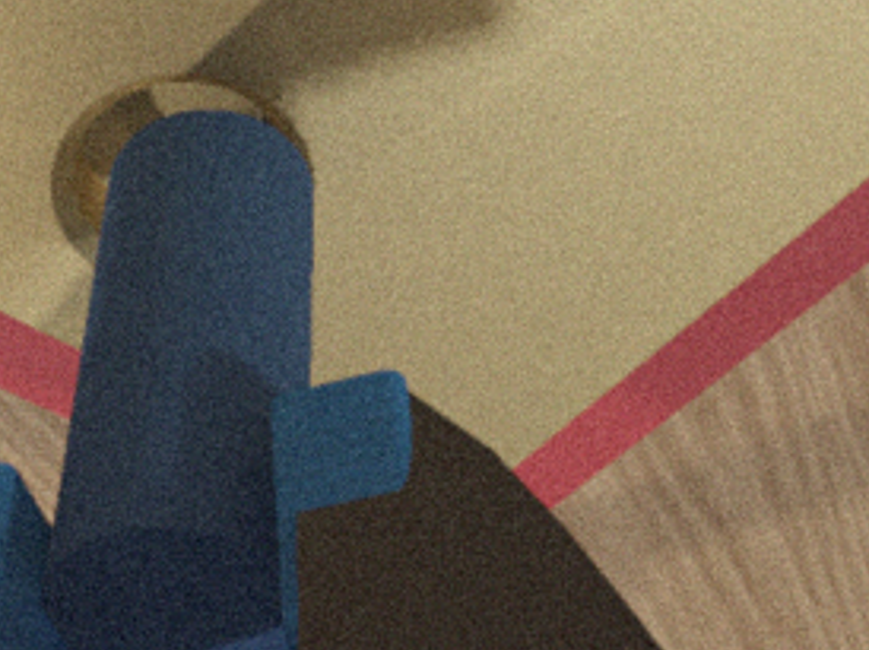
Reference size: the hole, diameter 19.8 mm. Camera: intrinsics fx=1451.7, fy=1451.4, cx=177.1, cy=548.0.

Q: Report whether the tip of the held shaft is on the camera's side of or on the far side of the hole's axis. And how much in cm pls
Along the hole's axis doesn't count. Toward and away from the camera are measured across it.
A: 0.13 cm to the camera's side
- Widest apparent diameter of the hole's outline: 222 px
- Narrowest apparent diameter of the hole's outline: 185 px
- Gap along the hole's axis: 0.27 cm
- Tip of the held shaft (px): (210, 198)
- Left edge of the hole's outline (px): (71, 194)
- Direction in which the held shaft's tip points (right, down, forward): [0.07, -0.77, 0.63]

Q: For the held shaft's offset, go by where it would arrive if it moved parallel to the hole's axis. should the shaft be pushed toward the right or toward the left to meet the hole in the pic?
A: toward the left
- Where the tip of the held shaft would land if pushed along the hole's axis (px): (210, 179)

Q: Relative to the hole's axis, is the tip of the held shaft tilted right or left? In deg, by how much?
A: 4 degrees right

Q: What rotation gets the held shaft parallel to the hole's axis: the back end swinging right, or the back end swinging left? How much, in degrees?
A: 4 degrees right
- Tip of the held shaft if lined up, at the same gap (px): (182, 211)

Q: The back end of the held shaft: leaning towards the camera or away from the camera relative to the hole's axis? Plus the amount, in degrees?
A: 1 degree away
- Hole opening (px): (182, 192)
